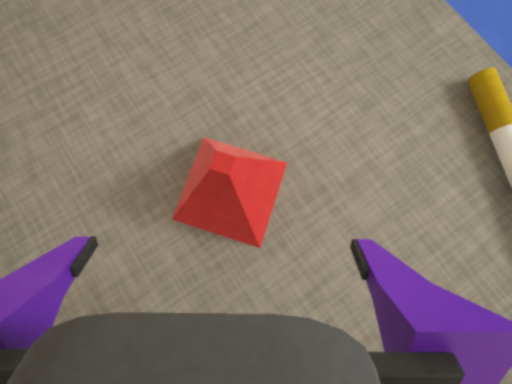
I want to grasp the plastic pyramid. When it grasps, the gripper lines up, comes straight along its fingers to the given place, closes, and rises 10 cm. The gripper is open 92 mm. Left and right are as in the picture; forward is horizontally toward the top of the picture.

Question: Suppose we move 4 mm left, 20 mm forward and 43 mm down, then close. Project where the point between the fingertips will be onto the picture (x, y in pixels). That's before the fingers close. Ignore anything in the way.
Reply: (225, 210)

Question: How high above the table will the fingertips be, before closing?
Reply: 36 mm

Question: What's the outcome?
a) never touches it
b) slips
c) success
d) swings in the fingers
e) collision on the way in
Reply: a

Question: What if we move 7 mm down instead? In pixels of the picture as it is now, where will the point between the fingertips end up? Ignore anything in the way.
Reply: (226, 243)
